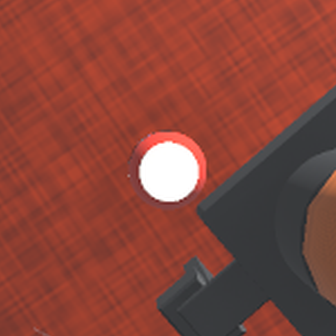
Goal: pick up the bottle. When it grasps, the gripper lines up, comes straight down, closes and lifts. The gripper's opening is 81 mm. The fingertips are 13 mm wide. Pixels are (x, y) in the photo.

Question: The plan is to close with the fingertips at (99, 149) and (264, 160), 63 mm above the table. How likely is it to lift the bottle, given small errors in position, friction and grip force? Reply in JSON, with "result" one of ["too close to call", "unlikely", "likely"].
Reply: {"result": "too close to call"}
